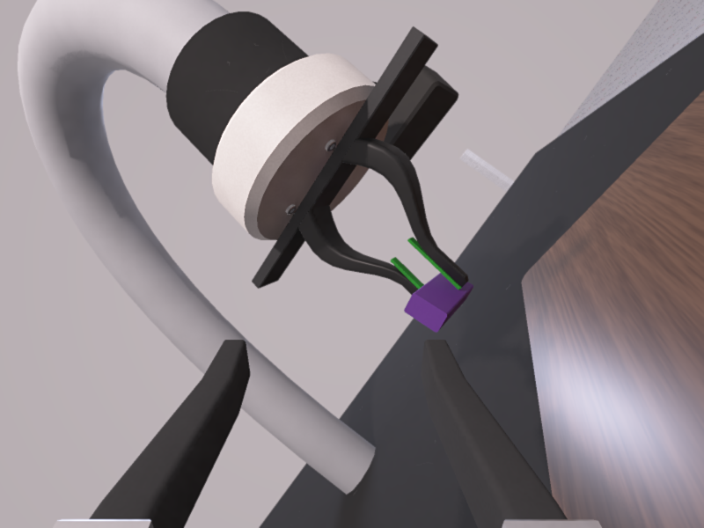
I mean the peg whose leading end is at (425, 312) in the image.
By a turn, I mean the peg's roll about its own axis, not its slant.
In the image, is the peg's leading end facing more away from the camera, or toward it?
toward
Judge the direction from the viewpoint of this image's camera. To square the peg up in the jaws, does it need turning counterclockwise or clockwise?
clockwise
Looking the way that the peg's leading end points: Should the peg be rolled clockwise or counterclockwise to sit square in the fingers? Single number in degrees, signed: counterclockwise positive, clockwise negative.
14
